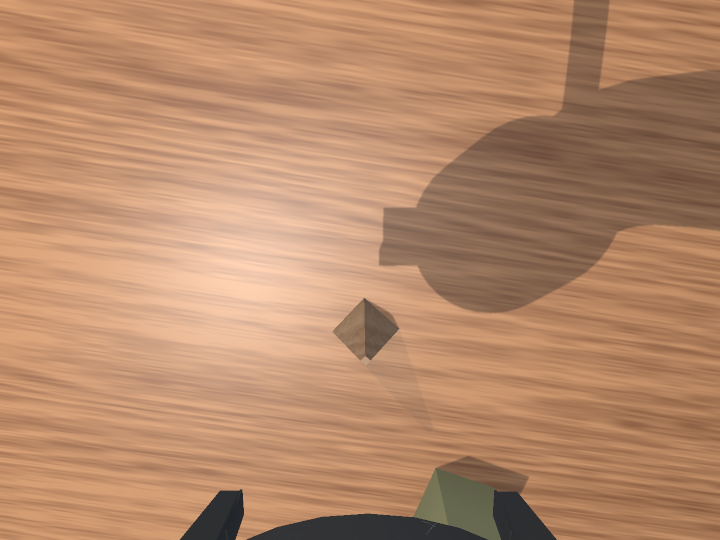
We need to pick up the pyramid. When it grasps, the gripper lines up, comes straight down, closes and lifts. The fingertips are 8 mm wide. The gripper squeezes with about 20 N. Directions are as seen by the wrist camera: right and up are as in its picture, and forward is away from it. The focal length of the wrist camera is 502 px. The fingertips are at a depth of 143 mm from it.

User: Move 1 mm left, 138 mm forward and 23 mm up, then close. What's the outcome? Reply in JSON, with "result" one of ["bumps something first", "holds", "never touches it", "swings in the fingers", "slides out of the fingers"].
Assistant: {"result": "holds"}

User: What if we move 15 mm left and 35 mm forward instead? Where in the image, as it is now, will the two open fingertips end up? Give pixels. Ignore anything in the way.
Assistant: [223, 456] and [423, 456]
